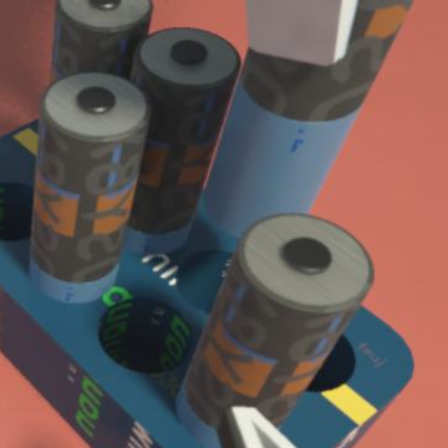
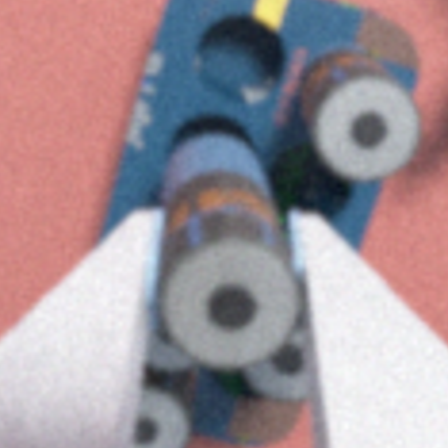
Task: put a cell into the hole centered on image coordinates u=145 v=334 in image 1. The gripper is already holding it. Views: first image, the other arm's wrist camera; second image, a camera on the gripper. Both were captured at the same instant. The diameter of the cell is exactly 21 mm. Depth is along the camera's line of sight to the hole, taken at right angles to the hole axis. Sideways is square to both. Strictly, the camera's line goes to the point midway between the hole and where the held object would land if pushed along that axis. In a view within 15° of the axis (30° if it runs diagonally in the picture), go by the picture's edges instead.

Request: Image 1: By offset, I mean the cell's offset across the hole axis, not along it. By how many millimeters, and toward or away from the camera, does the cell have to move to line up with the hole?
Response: 20.4 mm toward the camera.

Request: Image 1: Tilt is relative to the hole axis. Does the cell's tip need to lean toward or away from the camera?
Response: It needs to lean toward the camera.

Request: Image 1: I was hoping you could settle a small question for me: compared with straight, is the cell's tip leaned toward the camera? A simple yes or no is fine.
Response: No

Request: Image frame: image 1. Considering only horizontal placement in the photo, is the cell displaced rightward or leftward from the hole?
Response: It's displaced rightward.
